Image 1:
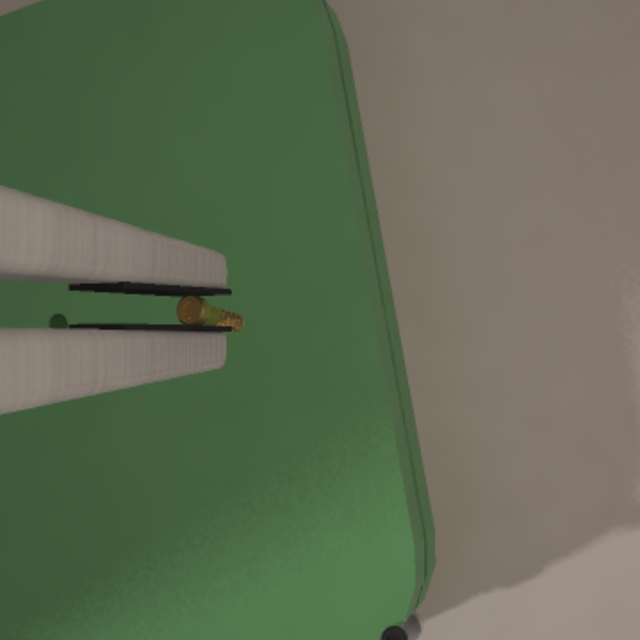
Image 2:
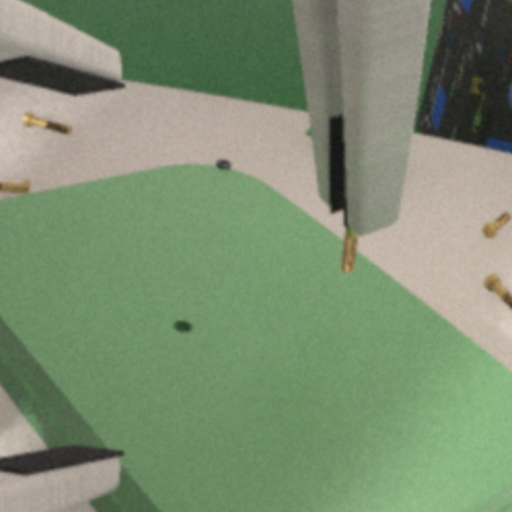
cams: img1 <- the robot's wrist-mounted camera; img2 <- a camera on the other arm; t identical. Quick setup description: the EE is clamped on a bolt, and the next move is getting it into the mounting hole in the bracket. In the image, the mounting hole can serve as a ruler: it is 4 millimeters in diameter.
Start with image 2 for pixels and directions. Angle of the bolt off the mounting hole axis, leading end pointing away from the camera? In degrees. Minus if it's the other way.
-2

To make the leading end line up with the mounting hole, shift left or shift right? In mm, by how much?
left, 30 mm

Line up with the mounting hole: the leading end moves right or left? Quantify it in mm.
left, 30 mm

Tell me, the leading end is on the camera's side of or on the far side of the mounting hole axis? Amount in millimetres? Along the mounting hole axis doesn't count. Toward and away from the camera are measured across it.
far side, 23 mm

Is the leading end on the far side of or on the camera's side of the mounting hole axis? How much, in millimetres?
far side, 23 mm

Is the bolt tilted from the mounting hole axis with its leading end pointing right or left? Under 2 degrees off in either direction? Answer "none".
right

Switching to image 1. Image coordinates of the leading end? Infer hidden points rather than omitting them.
[235, 323]

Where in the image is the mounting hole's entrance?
[58, 324]

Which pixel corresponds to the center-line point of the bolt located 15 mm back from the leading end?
[191, 310]

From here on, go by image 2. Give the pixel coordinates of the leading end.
[347, 269]

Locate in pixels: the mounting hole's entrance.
[182, 326]

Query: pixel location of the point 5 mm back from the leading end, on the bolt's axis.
[349, 248]

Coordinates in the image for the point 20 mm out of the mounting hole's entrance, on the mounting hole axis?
[198, 242]

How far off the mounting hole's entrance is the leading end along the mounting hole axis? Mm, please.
9 mm

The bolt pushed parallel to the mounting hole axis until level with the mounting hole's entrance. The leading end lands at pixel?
[337, 301]

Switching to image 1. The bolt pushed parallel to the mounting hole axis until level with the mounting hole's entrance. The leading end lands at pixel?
[254, 324]
